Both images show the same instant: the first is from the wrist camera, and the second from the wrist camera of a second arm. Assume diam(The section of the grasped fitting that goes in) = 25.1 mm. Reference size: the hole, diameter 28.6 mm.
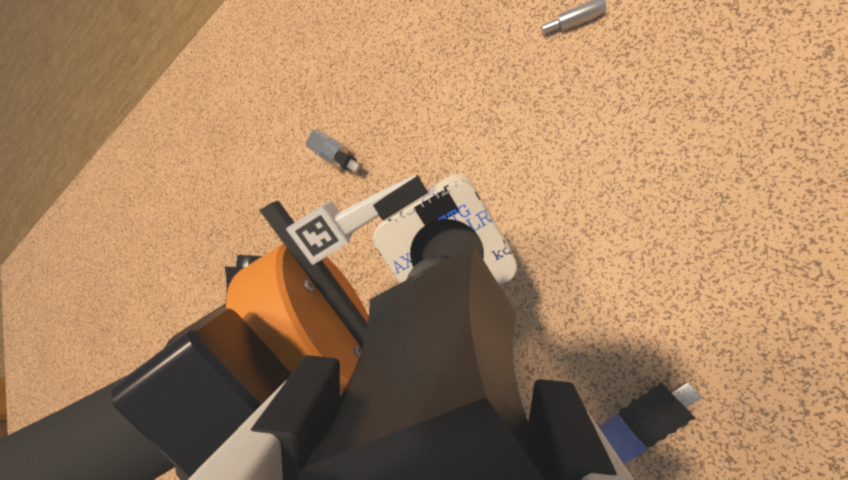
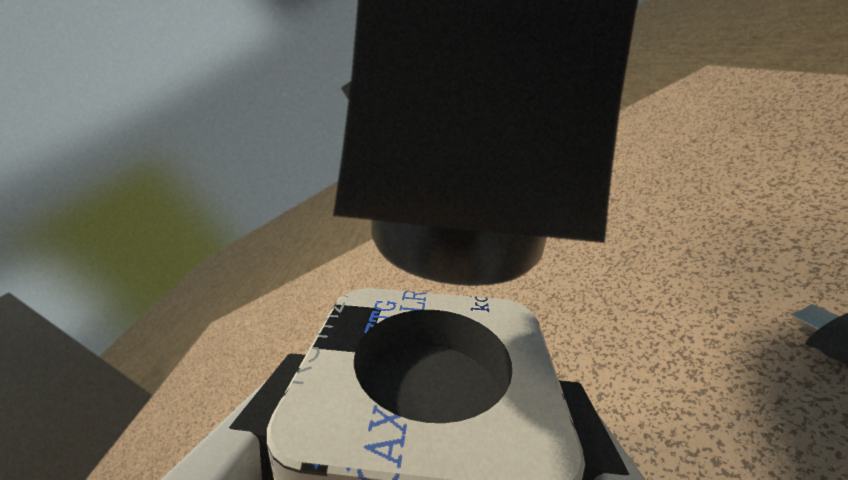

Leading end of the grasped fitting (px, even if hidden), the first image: (443, 289)
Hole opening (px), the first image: (446, 254)
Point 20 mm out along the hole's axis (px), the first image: (445, 276)
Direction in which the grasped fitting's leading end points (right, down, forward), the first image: [0.10, -0.36, 0.93]
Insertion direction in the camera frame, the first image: [0.08, -0.31, 0.95]
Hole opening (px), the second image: (432, 354)
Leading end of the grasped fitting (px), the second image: (455, 241)
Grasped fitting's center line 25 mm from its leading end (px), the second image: (478, 53)
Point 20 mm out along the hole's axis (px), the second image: (439, 257)
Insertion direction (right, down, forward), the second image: [-0.04, 0.91, 0.40]
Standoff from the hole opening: 23.9 mm
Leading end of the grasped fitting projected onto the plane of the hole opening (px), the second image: (444, 364)
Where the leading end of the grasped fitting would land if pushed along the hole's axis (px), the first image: (445, 261)
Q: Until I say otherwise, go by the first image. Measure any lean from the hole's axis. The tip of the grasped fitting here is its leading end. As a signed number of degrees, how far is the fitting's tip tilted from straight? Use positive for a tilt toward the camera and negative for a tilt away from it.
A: +3.0°
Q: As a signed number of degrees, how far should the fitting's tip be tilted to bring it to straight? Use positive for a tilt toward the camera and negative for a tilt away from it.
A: -3.0°
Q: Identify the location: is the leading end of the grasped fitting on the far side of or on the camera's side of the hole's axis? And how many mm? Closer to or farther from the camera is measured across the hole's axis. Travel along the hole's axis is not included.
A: Far side, 3.0 mm
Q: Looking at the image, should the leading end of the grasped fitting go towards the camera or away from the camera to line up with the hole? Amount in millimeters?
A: Towards, 3.0 mm
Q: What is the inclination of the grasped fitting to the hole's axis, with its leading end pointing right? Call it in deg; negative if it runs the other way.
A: 1.3
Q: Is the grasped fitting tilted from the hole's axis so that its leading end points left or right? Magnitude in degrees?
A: Right, 1.3 degrees
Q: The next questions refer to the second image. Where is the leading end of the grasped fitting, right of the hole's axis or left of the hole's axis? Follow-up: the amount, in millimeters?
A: Right, 2.3 mm
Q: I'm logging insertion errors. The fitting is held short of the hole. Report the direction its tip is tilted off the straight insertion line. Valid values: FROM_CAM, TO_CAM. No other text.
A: FROM_CAM
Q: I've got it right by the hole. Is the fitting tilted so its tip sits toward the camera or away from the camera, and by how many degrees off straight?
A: Tip away from the camera, 2.7°
